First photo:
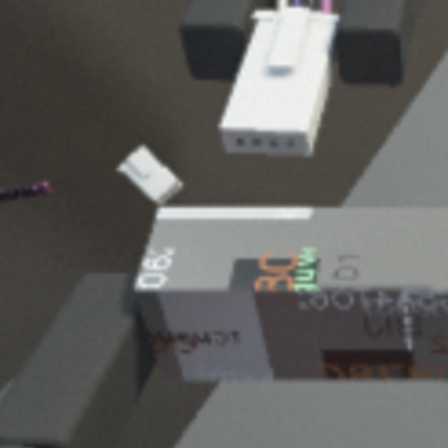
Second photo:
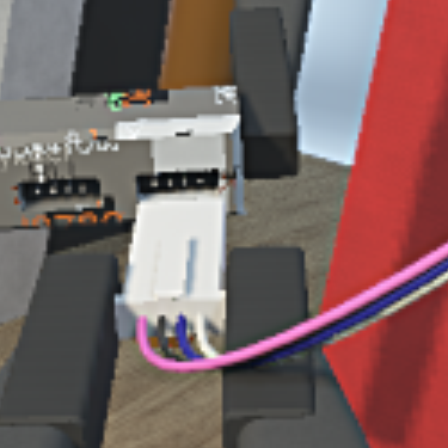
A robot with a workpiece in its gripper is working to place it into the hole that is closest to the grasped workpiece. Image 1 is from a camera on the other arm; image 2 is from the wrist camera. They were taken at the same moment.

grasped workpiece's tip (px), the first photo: [264, 142]
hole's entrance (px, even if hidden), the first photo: [257, 256]
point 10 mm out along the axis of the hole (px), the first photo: [268, 206]
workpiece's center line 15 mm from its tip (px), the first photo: [284, 79]
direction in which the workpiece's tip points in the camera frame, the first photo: [-0.07, 0.70, -0.71]
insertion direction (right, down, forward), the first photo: [-0.01, 0.69, -0.72]
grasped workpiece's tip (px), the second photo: [182, 214]
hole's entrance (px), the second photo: [177, 187]
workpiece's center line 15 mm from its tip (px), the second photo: [177, 264]
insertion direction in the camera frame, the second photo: [-0.03, -0.48, 0.88]
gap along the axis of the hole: 18.6 mm
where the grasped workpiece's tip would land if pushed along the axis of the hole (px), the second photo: [181, 160]
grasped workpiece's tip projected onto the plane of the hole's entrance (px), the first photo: [243, 231]
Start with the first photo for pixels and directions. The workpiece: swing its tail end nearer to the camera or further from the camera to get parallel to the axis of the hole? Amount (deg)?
1.8 deg further
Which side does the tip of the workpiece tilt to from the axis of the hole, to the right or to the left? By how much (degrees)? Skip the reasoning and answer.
2.8 deg left
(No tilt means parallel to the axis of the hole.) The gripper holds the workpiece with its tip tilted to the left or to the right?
The tip is tilted to the left.
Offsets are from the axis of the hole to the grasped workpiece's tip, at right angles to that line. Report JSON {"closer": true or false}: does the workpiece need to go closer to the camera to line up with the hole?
{"closer": false}
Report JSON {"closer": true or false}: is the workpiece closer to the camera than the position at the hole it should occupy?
{"closer": true}
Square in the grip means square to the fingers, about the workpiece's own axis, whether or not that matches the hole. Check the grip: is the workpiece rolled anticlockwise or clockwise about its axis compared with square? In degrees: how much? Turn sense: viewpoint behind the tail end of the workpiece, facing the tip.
0.6 deg anticlockwise
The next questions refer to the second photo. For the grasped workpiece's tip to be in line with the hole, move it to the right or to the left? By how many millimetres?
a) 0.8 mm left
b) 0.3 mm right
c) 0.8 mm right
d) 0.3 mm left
a
